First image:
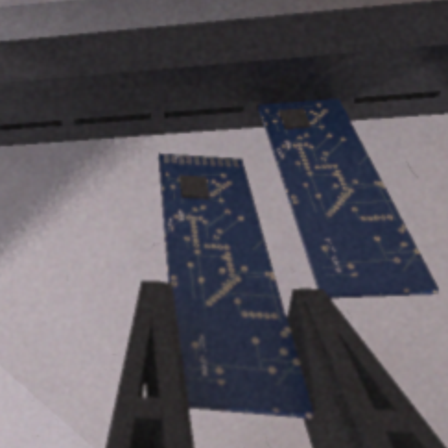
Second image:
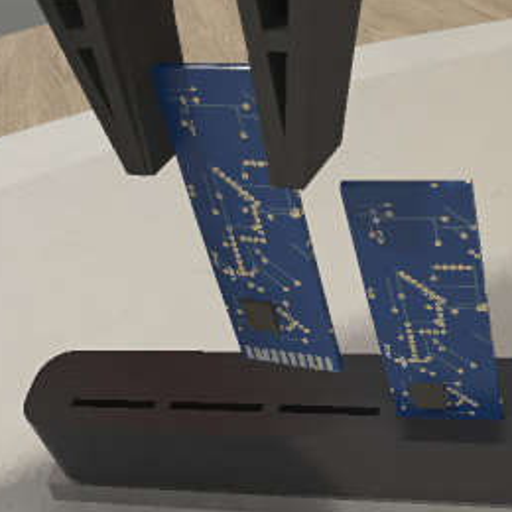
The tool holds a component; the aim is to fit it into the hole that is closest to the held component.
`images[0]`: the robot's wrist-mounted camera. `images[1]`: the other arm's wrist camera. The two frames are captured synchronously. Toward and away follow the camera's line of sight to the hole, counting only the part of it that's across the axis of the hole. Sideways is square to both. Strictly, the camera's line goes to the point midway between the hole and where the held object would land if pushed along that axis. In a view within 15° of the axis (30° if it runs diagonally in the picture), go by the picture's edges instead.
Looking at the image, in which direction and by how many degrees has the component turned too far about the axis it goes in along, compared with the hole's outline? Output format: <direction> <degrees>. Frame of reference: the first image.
clockwise 9

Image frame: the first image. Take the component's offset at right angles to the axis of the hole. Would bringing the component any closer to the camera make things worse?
No

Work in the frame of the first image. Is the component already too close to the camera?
No

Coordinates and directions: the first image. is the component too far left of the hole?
yes

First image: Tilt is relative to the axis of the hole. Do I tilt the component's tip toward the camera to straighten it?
Yes.

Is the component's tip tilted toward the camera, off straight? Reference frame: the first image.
No.

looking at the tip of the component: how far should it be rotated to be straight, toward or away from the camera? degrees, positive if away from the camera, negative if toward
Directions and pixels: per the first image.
-4°
